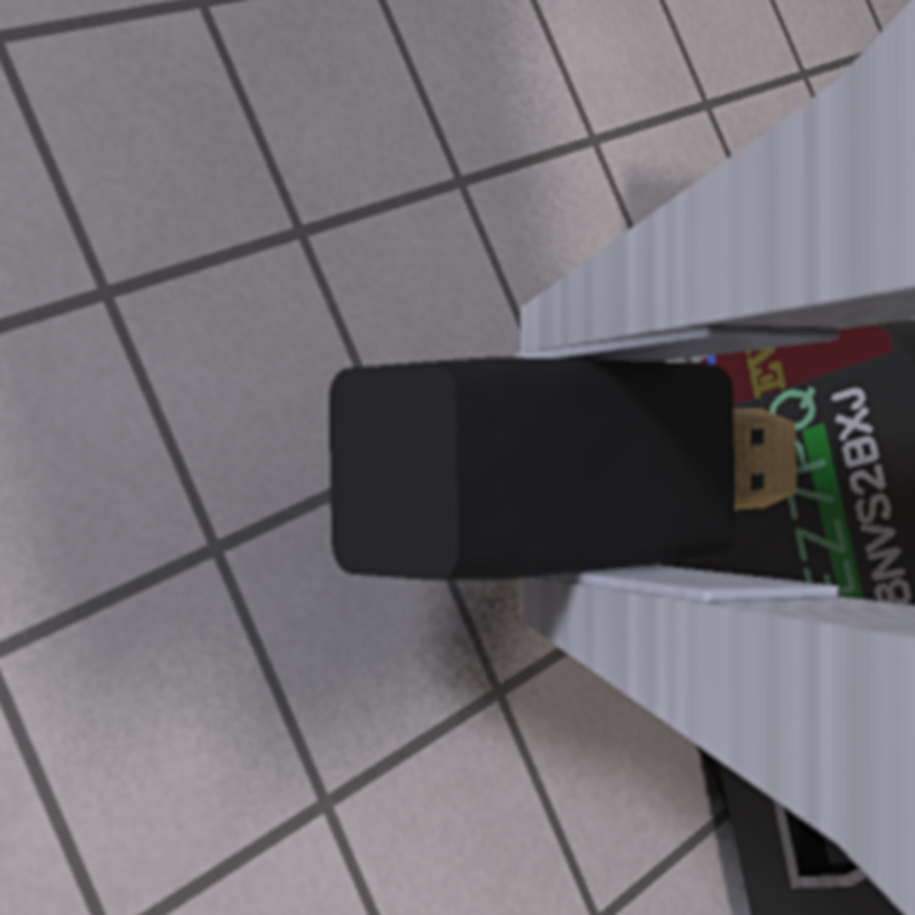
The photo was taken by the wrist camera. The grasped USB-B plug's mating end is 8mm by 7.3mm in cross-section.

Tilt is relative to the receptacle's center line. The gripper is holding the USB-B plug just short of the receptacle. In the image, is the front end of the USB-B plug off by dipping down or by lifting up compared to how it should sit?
up
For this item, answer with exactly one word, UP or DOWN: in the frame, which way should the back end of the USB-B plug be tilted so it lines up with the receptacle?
UP
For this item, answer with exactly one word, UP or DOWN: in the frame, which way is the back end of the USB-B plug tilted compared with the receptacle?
DOWN
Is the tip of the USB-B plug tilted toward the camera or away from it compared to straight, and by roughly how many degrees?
Away from the camera, 3°
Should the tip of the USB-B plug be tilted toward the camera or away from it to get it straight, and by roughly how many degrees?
Toward the camera, 3°
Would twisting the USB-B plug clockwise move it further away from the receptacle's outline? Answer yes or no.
Yes
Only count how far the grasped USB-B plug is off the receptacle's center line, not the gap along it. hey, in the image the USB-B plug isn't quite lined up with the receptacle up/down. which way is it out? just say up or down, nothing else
up
